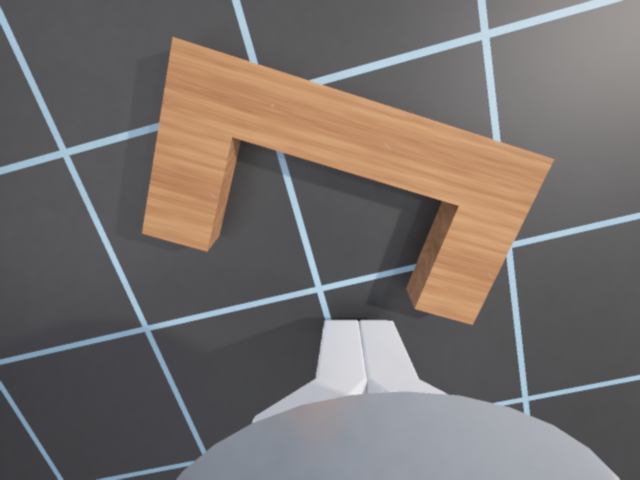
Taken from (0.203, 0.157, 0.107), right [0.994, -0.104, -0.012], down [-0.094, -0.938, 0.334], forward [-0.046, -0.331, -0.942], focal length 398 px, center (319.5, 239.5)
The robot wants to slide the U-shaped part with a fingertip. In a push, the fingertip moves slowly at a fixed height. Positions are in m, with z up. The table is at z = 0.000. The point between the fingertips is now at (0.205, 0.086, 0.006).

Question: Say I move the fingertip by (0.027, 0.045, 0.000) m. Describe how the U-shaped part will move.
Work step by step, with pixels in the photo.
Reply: The push goes from (357, 352) to (450, 196).
In the photo, it goes mostly up.
The center of mass is at (346, 171).
The push's line passes right of the center of mass.
Pushing up, right of the center of mass, turns it counterclockwise.
Answer: It slides, and turns counterclockwise by about 25° (seen from above).

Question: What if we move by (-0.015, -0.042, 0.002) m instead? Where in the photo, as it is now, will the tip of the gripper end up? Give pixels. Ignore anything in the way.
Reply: (322, 467)
